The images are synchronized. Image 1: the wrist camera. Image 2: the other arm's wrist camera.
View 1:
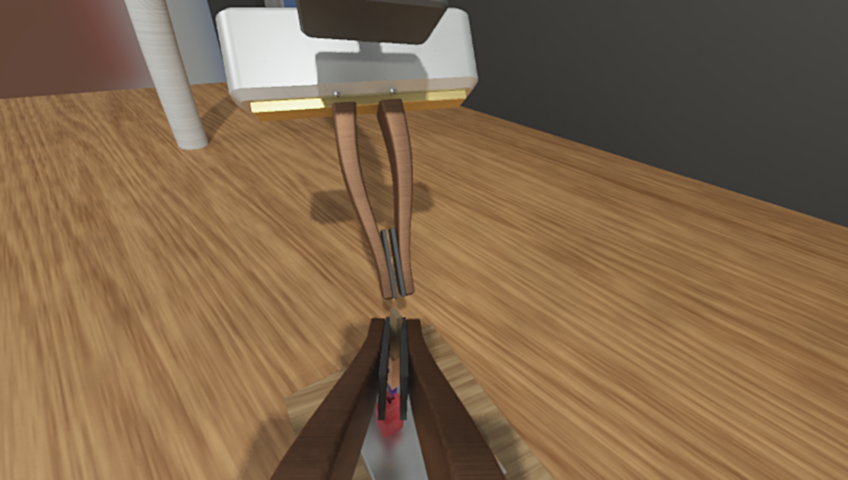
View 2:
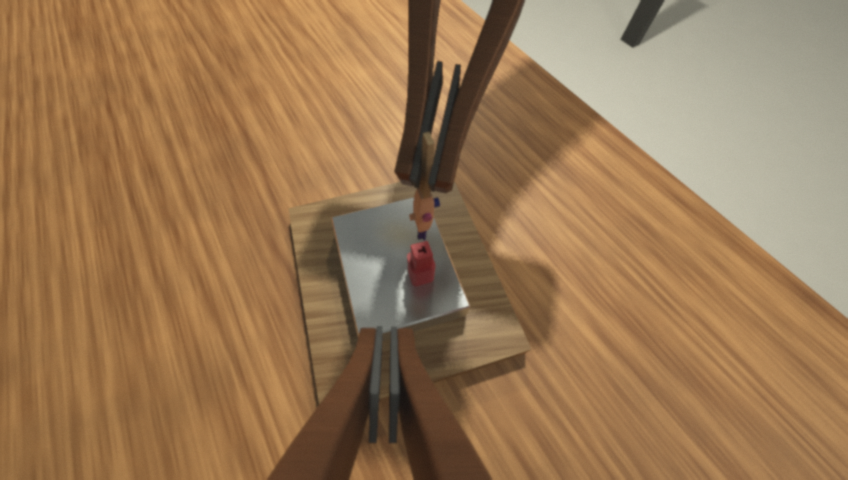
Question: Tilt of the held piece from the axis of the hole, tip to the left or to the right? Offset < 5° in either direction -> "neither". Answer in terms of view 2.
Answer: neither

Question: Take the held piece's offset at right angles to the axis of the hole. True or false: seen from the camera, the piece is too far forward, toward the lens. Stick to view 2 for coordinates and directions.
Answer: False

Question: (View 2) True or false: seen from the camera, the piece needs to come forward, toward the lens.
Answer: True

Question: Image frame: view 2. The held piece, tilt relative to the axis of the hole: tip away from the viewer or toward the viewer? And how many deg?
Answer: 0°

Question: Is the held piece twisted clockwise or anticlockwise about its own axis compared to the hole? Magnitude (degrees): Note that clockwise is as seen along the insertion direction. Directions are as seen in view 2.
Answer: Hard to tell from this view: somewhere between 20° clockwise and 14° anticlockwise. A closer look or another angle would help.
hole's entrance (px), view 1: (391, 398)
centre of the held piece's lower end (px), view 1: (393, 392)
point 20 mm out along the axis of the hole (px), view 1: (392, 380)
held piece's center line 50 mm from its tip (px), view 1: (395, 337)
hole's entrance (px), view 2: (421, 250)
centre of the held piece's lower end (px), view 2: (421, 238)
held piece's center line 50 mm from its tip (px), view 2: (426, 171)
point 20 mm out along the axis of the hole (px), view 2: (422, 230)
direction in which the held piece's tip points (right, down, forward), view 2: [-0.02, 0.49, 0.87]
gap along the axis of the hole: 10 mm
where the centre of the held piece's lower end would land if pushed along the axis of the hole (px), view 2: (420, 247)
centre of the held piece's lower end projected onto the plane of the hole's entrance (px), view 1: (392, 401)

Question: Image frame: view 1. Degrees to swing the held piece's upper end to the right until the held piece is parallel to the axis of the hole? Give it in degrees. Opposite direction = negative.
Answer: 1

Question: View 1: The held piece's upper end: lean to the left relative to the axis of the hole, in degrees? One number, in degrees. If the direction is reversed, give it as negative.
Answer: 1

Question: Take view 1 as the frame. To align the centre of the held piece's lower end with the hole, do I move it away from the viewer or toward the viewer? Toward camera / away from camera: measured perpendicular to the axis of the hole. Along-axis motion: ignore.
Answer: away

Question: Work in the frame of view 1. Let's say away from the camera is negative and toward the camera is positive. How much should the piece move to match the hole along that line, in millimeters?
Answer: -2 mm

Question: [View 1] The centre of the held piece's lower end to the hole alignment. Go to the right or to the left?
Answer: left

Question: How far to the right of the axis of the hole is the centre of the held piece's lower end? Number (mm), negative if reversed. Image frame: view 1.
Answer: 1
